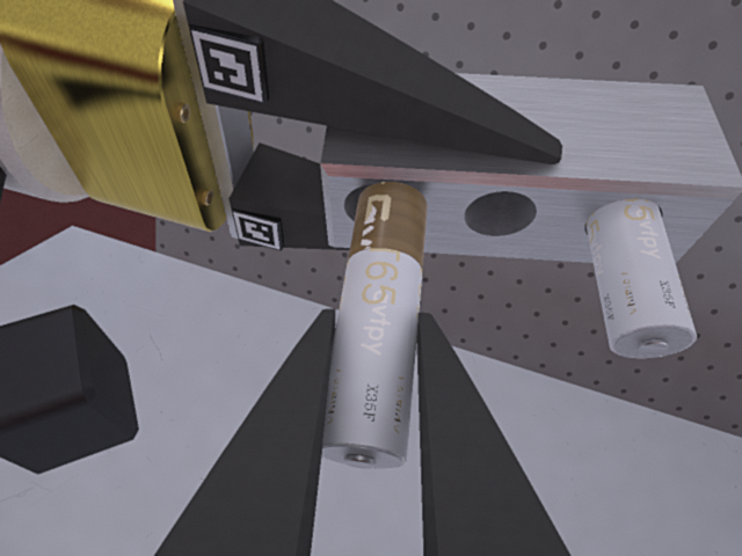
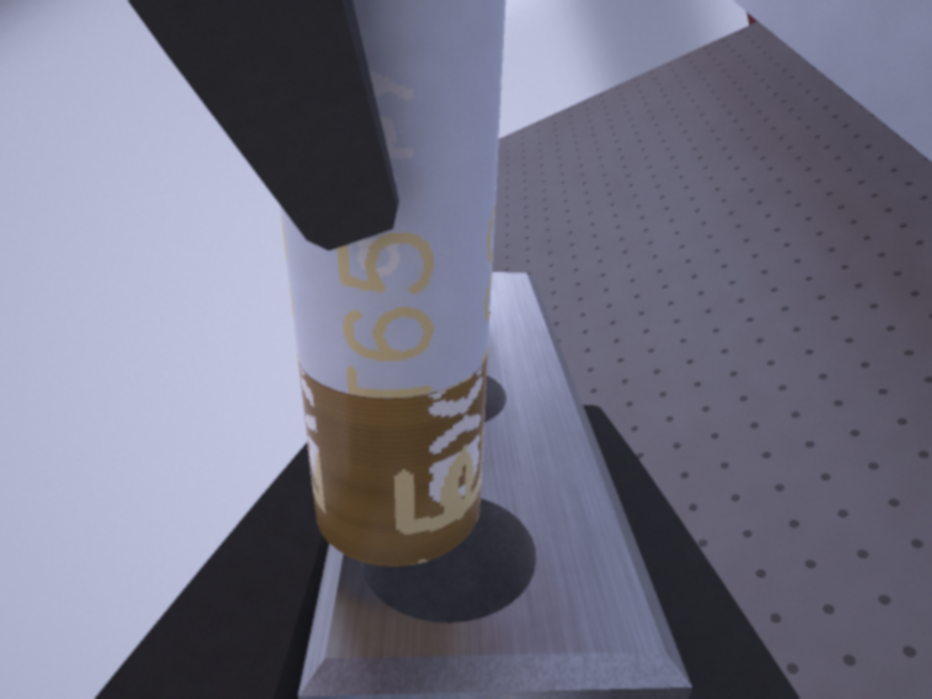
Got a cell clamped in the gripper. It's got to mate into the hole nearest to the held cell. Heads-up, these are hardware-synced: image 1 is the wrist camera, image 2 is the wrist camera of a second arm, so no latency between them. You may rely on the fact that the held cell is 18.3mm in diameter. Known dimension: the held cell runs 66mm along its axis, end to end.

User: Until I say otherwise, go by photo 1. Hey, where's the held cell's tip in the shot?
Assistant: [392, 204]

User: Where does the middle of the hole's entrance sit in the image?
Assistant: [378, 207]

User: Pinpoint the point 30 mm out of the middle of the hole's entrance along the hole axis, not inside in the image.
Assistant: [371, 302]

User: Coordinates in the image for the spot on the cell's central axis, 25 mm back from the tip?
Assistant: [382, 285]

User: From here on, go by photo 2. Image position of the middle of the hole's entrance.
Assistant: [448, 550]

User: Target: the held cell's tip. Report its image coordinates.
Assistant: [399, 504]

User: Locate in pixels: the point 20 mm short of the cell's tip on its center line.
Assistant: [394, 351]

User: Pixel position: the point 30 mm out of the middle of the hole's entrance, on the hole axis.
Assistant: [452, 297]

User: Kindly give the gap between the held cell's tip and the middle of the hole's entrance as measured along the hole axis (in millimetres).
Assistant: 3.2 mm

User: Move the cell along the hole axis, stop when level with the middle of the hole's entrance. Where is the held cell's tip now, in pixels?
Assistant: [399, 526]

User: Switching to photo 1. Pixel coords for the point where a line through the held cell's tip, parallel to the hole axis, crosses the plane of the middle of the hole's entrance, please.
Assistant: [393, 195]

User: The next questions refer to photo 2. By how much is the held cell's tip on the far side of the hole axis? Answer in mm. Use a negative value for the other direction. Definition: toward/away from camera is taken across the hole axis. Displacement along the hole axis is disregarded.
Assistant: 3.9

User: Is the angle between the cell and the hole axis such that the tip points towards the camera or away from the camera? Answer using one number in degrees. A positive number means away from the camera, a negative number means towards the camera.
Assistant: 3

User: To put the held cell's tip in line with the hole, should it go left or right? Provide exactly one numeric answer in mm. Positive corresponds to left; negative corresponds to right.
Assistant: -5.5

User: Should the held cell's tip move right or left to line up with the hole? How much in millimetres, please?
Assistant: right, 5.5 mm

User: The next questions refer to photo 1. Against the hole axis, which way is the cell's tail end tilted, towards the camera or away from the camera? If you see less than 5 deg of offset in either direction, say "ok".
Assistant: ok
